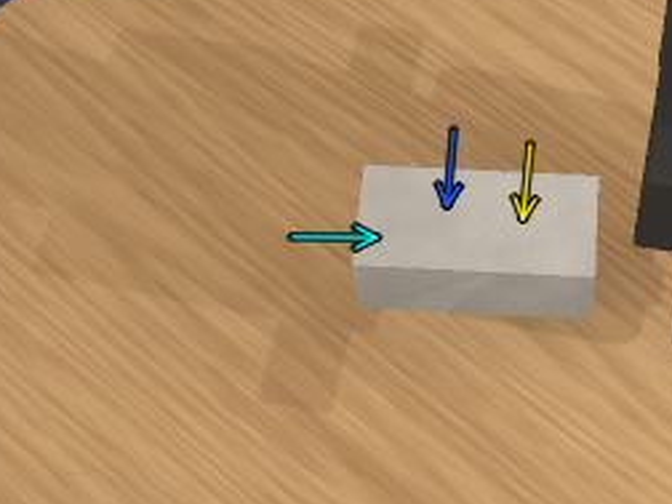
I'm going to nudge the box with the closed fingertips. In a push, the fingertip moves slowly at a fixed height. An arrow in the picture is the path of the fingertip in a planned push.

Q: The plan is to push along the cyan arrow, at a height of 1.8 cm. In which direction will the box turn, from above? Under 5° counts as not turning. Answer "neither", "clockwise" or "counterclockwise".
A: neither

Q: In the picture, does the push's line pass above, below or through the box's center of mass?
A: Through it

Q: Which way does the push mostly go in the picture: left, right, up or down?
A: right

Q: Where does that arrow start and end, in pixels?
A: From (291, 236) to (376, 237)
